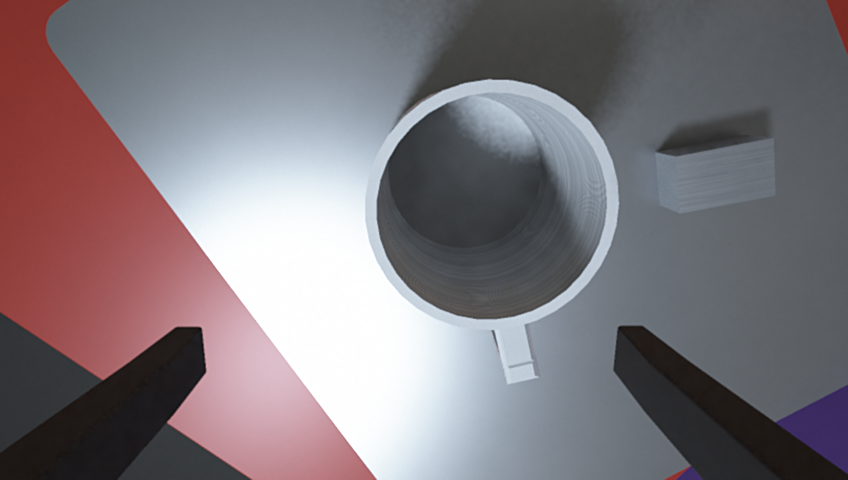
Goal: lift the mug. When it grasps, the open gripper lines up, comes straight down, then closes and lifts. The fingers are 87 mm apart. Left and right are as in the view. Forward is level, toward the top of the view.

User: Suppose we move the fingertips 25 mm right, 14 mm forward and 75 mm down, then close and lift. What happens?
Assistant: It's held firmly, and lifts cleanly.
